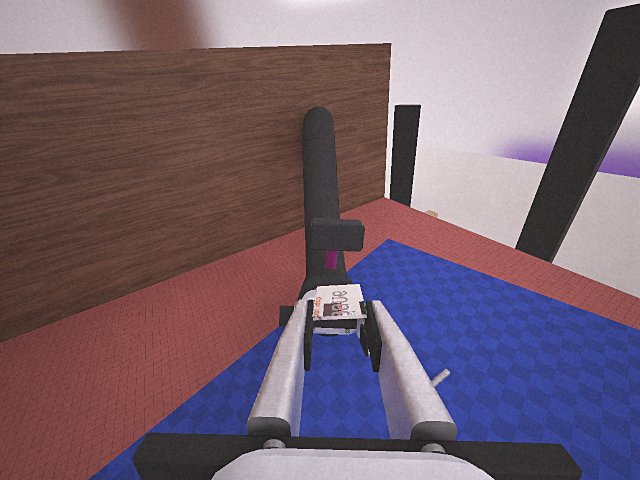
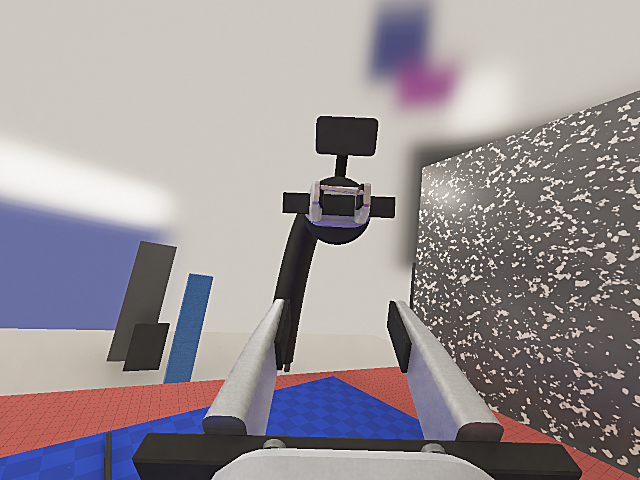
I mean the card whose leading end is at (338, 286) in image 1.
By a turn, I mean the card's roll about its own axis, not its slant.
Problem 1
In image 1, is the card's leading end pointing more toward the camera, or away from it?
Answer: away
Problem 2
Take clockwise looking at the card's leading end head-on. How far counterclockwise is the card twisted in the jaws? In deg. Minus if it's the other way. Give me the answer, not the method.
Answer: -5
